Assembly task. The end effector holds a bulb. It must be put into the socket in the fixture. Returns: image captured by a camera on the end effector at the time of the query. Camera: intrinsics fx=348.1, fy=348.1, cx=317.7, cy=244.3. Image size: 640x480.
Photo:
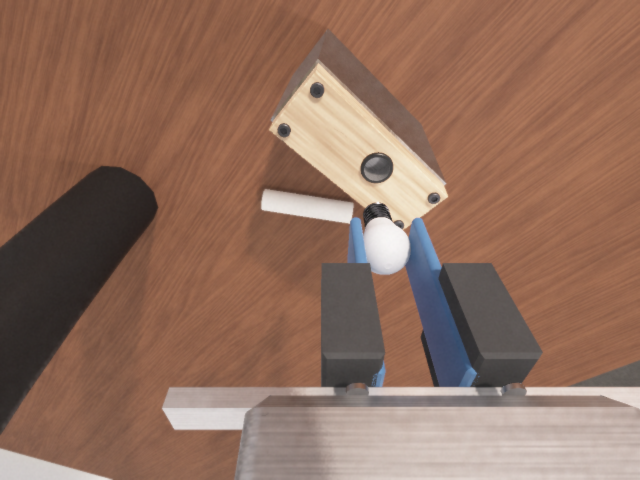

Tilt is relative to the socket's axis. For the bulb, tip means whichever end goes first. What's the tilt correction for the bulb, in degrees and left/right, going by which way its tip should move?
4° right

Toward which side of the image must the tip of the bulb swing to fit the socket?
Right

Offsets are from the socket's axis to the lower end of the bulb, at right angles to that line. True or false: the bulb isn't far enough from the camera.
False

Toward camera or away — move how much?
3 mm toward the camera.

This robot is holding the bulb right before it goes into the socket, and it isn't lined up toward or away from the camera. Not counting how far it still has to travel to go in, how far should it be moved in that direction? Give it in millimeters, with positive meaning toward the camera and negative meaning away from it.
+3 mm

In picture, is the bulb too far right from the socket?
No

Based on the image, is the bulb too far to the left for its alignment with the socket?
Yes

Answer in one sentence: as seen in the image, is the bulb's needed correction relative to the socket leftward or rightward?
Its needed correction is rightward.
